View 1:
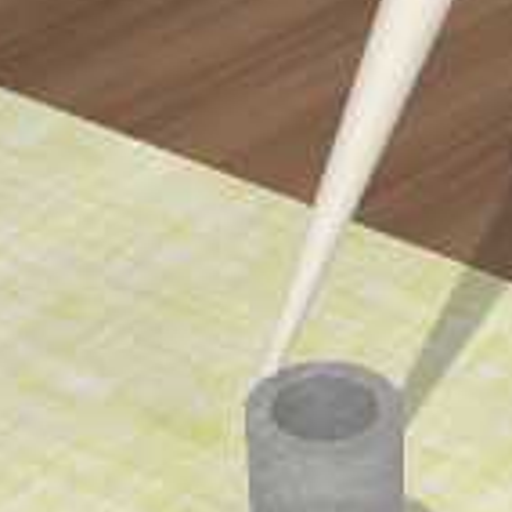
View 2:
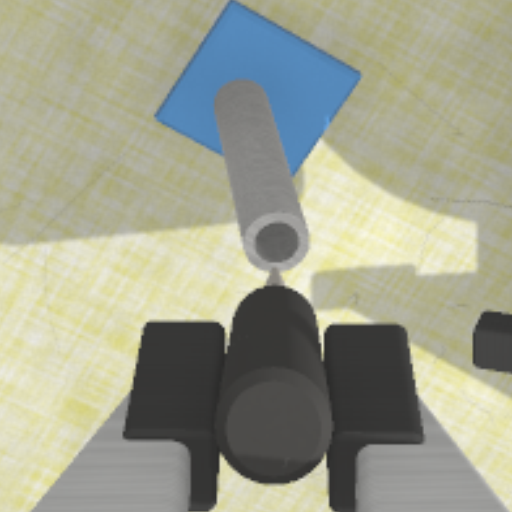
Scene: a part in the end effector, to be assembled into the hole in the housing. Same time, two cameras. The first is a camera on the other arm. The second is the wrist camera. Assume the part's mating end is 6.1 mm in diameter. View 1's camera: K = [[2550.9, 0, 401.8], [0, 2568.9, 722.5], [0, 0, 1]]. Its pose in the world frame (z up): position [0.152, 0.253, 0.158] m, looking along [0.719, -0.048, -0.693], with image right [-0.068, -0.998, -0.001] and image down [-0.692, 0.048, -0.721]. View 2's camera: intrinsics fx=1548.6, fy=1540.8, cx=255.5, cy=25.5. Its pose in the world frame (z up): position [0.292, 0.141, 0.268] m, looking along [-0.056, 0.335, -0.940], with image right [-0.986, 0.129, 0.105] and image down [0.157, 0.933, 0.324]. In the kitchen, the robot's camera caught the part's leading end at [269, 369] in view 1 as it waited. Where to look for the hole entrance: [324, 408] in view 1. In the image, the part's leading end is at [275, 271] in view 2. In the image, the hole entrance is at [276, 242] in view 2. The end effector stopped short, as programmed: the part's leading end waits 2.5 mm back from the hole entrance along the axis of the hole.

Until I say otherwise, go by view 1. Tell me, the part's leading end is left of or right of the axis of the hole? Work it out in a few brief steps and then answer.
Leading end at [269, 369], hole at [324, 408]
Gap along the axis ≈ 2.5 mm
Pushed straight in, it lands at [271, 401]
Its miss has a component of 53.2 px left
Scale that way ≈ 15.82 px/mm
Offset = 53.2 / 15.82 = 3.4 mm
So: left
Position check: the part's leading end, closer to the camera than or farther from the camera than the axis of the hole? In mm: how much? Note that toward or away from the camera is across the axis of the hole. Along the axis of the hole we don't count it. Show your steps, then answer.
View 1: leading end at [269, 369], hole at [324, 408]
View 2: leading end at [275, 271], hole at [276, 242]
Let g be the gap along the axis, d the offset away from view 1's camera, and s the offset to the right in view 1
s ≈ -3.4 mm
In view 1 it looks 2.5 mm out along the axis: 0.8 g + 0.6 d + 0.01 s = 2.5
In view 2 it looks -1.2 mm across the axis (right is positive): -0.99 d + 0.12 s = -1.2
Solving: g = 2.6 mm, d = 0.8 mm
So: farther, 0.8 mm
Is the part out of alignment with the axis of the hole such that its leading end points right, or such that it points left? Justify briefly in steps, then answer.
Leading end at [269, 369]
20 mm back along its center line: [381, 88]
If it were straight, that would be at [256, 82]
The difference has a component of 125.1 px right
At about 17.34 px/mm, that's 125.1 / 17.34 = 7.2 mm
Its rear end leans asin(7.2 / 20) = 21° that way, so its leading end points left
So: left
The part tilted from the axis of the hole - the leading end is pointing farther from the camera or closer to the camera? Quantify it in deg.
closer, 4 deg
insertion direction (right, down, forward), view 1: [0.00, 0.72, 0.69]
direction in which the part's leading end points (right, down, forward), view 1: [-0.36, 0.73, 0.58]
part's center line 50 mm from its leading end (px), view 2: [274, 327]
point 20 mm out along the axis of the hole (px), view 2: [293, 308]
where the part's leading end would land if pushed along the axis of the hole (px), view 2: [273, 263]
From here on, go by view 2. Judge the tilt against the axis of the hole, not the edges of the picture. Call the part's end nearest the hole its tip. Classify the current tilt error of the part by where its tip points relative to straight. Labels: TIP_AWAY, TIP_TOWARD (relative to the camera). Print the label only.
TIP_AWAY
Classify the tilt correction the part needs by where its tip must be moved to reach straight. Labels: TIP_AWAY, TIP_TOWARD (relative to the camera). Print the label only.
TIP_TOWARD
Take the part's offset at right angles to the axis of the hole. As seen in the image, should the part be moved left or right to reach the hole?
Right
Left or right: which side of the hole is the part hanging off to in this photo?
left
